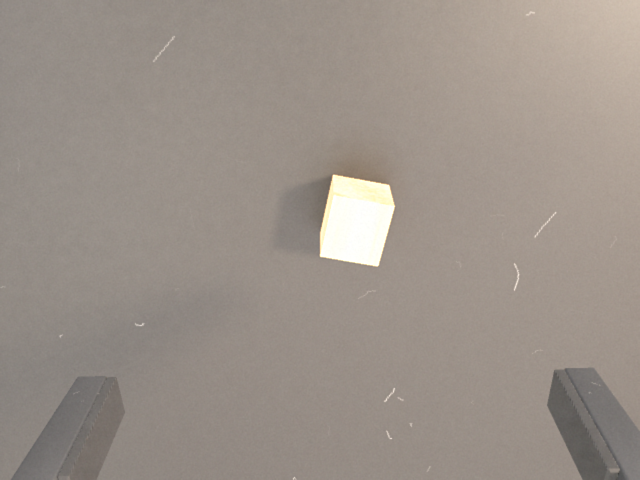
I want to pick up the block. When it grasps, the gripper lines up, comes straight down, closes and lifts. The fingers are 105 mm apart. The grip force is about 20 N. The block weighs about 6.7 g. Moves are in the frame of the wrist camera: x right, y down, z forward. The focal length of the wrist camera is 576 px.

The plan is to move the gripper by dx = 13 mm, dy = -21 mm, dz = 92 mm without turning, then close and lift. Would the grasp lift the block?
No.

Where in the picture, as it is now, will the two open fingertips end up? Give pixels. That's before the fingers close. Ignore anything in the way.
[231, 281] and [491, 276]

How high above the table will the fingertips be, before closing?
9 mm
